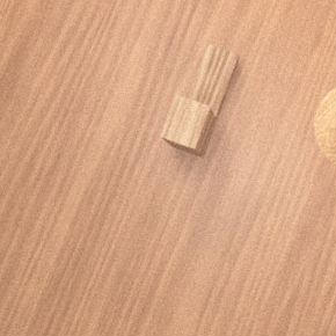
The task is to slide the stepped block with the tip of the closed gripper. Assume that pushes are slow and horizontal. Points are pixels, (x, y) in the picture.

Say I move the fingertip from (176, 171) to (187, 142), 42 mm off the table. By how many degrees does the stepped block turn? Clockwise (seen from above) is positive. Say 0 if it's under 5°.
0
